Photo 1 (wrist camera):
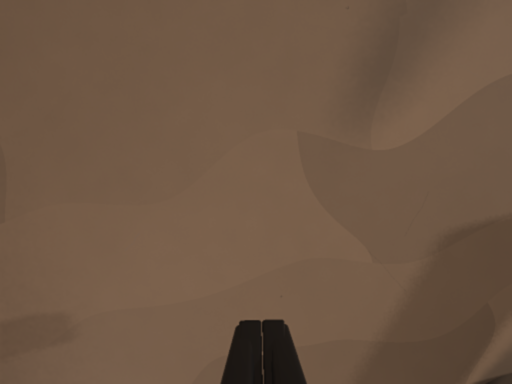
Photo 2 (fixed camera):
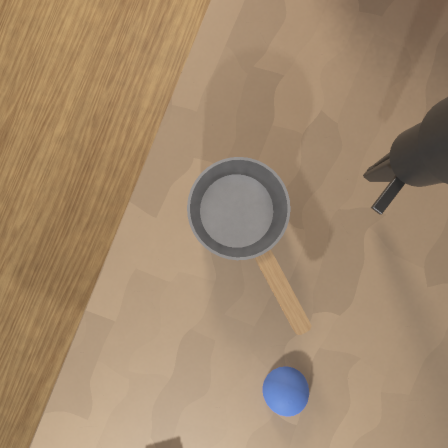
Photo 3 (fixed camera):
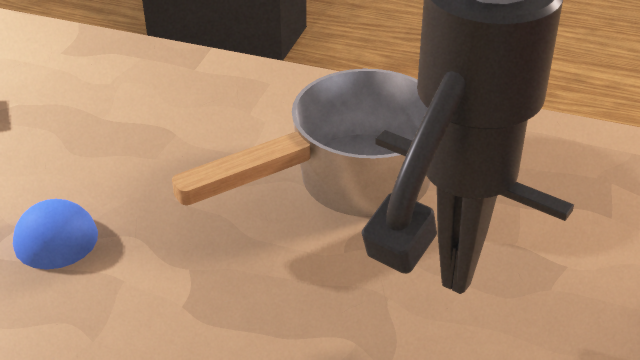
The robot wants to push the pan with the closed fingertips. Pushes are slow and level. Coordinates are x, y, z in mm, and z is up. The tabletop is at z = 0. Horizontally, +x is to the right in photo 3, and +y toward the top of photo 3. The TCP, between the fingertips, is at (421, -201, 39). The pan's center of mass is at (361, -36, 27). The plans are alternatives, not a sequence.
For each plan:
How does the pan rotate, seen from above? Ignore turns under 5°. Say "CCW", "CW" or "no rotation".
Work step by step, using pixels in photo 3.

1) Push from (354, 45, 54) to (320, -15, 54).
Center of mass: (360, 152)
Path: (349, 71) to (311, 111)
Looking along the push, its line passes 46 mm right of the center of mass.
Pushing on the right turns it counterclockwise.
Answer: CCW

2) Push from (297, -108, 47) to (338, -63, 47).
Center of mass: (360, 152)
Path: (279, 188) to (333, 152)
Looking along the push, its line passes 2 mm right of the center of mass.
That leaves almost no lever to turn it.
Answer: no rotation

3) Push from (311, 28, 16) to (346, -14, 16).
Center of mass: (360, 152)
Path: (302, 117) to (341, 146)
Looking along the push, its line passes 2 mm left of the center of mass.
That leaves almost no lever to turn it.
Answer: no rotation

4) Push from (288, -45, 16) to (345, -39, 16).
Center of mass: (360, 152)
Path: (272, 168) to (340, 164)
Looking along the push, its line passes 1 mm right of the center of mass.
That leaves almost no lever to turn it.
Answer: no rotation

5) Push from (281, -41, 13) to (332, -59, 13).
Center of mass: (360, 152)
Path: (264, 169) to (325, 182)
Looking along the push, its line passes 31 mm right of the center of mass.
Pushing on the right turns it counterclockwise.
Answer: CCW

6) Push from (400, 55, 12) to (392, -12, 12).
Center of mass: (360, 152)
Path: (399, 103) to (394, 148)
Looking along the push, its line passes 27 mm left of the center of mass.
Pushing on the left turns it clockwise.
Answer: CW
